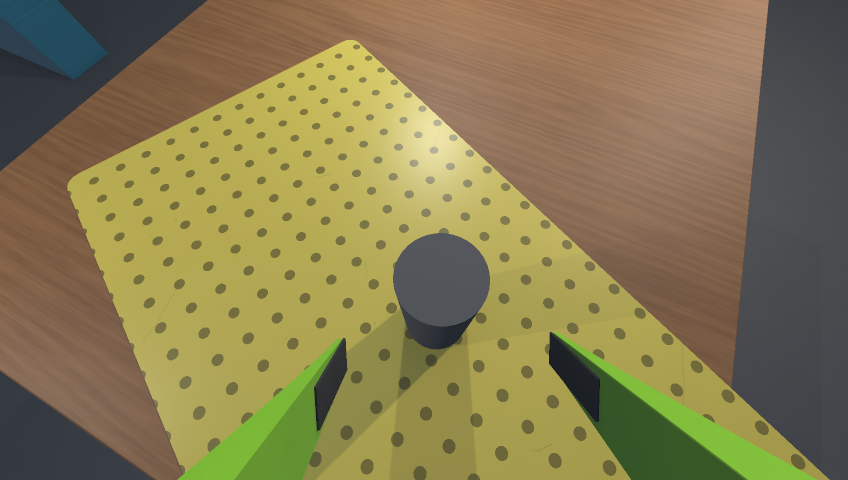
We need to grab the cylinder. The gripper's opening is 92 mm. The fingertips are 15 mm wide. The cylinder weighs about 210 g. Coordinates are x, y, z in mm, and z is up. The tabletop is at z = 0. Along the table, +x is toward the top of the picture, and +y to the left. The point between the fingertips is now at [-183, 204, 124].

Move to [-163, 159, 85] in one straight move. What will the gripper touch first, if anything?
The cylinder

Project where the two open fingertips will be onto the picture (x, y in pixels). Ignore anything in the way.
[441, 323] and [597, 318]

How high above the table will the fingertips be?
85 mm
